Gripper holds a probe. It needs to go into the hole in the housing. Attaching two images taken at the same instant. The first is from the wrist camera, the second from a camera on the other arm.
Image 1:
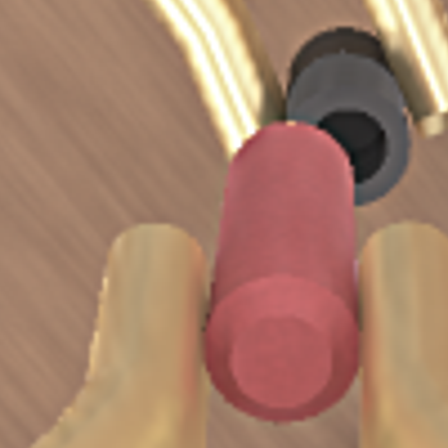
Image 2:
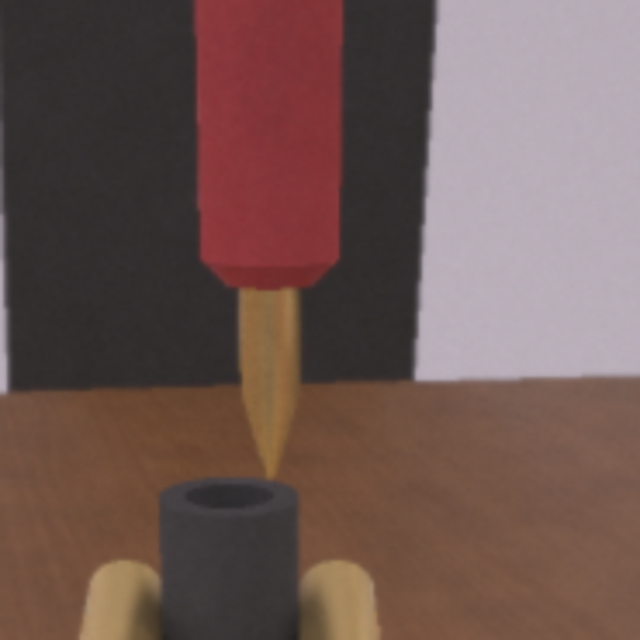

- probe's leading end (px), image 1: [292, 124]
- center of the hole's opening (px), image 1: [347, 147]
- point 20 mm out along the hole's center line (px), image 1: [351, 215]
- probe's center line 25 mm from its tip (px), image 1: [288, 210]
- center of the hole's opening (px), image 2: [229, 495]
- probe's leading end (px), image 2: [270, 477]
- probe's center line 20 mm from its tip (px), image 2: [269, 227]
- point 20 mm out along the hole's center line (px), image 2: [225, 258]
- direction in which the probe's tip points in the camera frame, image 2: [0.01, 0.94, 0.35]
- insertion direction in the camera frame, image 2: [0.00, 0.94, 0.35]
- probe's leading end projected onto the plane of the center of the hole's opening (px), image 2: [270, 512]
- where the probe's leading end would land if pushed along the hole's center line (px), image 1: [292, 115]
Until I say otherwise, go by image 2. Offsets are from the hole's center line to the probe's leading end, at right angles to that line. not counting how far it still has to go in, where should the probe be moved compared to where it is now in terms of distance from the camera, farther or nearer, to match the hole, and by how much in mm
farther, 5.0 mm
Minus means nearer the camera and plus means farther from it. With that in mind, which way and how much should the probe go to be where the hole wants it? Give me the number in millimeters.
+5.0 mm
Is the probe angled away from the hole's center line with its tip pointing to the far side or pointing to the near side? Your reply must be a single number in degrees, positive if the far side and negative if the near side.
0.2
